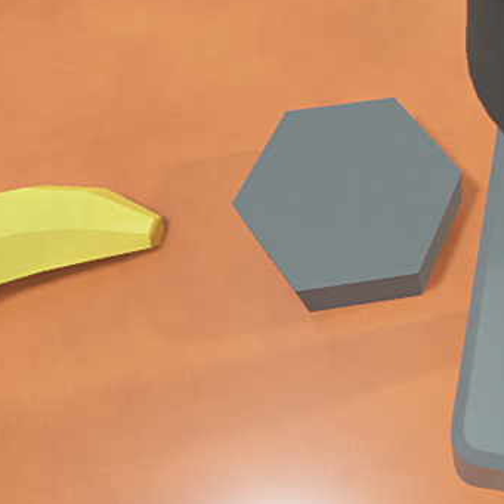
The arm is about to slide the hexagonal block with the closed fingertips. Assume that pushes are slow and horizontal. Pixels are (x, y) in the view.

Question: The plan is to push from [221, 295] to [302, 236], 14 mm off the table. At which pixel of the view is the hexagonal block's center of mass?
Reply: [352, 202]

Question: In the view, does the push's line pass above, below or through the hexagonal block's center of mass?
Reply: Through it

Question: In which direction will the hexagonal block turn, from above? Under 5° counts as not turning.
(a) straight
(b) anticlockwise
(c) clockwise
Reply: a
